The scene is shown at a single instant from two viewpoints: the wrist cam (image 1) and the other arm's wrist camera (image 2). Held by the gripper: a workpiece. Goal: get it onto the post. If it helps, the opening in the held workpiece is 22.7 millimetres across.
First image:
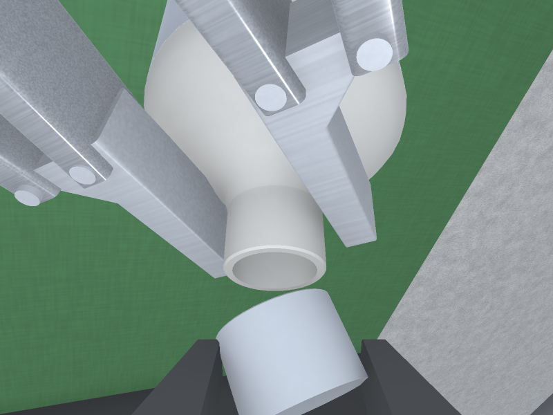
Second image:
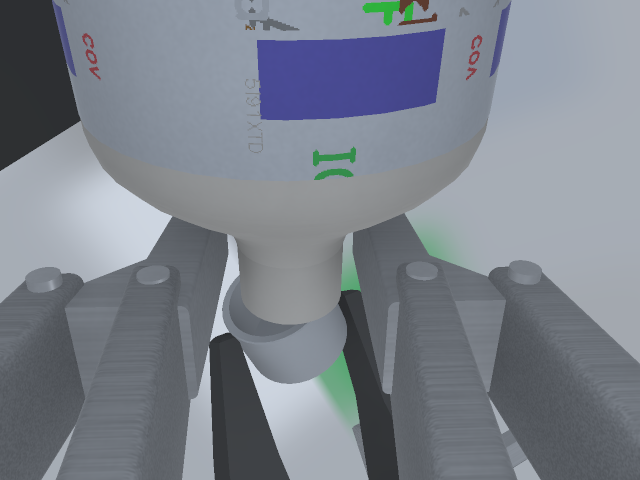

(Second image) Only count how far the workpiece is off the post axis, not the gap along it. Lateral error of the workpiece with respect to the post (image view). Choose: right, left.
Left

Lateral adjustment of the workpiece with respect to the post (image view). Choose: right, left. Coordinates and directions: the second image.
Right

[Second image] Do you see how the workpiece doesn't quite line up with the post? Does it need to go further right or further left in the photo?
It needs to go further right.

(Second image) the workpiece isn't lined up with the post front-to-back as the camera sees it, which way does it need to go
forward, toward the camera

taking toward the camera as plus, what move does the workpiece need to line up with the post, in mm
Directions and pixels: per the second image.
+7.6 mm

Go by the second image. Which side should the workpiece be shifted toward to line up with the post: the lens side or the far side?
the lens side

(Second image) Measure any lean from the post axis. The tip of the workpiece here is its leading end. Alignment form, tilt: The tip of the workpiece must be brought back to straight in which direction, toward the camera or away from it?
The tip must be brought back 12° away from the camera.

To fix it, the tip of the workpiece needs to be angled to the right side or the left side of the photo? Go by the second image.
It needs to be angled to the right side.

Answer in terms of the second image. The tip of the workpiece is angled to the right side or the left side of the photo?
It is angled to the left side.
